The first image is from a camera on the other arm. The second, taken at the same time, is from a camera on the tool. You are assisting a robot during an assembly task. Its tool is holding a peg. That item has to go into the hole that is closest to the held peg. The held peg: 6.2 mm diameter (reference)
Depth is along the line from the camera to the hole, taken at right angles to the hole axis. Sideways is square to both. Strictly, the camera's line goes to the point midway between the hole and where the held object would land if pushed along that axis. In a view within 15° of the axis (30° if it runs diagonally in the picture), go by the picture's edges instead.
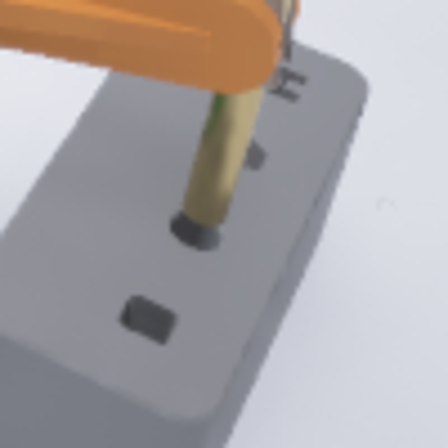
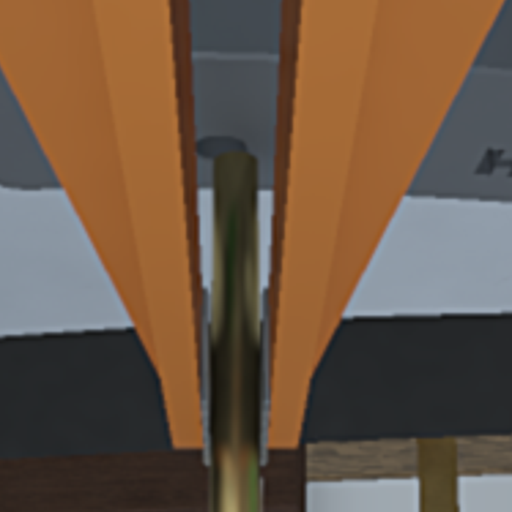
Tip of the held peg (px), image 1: (204, 210)
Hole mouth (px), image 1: (196, 230)
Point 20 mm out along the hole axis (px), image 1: (229, 120)
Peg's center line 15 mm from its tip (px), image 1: (228, 128)
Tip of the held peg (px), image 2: (235, 162)
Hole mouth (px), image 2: (219, 149)
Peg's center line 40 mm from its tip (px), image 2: (235, 451)
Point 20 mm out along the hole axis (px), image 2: (218, 284)
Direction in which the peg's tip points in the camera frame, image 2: [0.00, -0.98, 0.19]
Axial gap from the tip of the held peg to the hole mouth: 2.0 mm
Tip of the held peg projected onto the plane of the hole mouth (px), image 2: (235, 149)
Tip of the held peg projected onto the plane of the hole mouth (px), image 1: (201, 221)

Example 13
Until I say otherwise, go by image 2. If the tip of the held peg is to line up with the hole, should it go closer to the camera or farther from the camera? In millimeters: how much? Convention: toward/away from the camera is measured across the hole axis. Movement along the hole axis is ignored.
0.0 mm

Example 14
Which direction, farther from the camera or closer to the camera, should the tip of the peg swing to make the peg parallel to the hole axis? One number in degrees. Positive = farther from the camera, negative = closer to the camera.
0
